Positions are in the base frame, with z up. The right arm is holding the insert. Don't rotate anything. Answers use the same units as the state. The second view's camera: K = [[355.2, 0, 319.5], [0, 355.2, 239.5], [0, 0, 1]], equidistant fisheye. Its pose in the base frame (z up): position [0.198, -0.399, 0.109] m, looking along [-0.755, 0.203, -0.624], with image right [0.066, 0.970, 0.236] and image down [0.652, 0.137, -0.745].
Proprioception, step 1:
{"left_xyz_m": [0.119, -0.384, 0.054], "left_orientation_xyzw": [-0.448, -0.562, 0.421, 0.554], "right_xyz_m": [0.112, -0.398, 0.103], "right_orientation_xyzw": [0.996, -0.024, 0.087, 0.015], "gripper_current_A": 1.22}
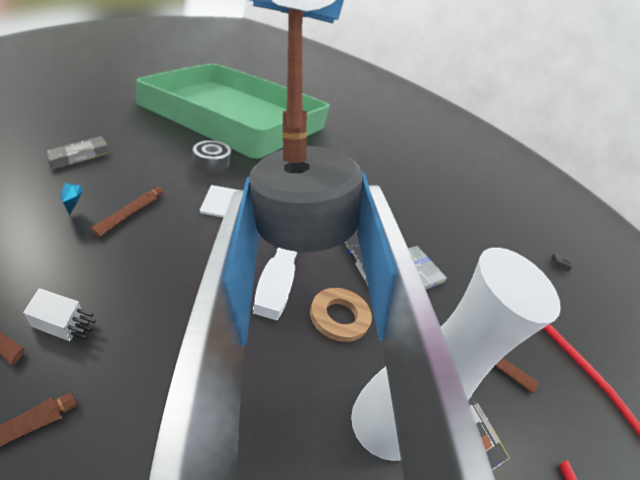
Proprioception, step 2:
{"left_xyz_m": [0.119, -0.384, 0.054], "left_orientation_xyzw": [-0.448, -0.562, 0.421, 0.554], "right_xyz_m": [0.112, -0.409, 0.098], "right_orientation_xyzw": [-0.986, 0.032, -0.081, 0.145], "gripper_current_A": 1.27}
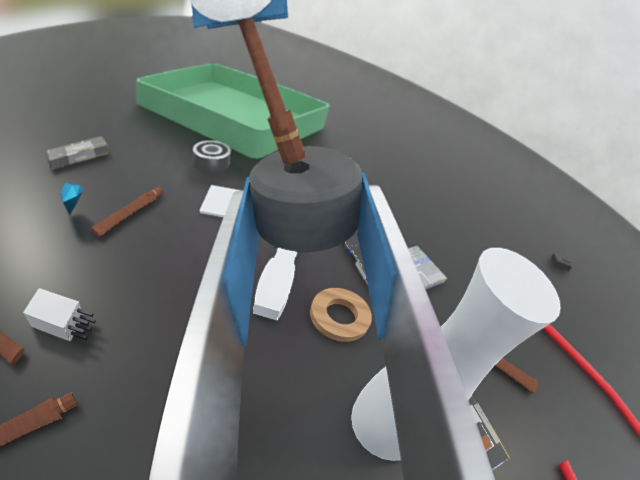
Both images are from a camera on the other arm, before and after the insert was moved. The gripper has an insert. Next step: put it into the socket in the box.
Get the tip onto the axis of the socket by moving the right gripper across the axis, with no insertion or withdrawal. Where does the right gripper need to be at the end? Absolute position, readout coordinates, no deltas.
[0.113, -0.409, 0.098]
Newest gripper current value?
1.27 A
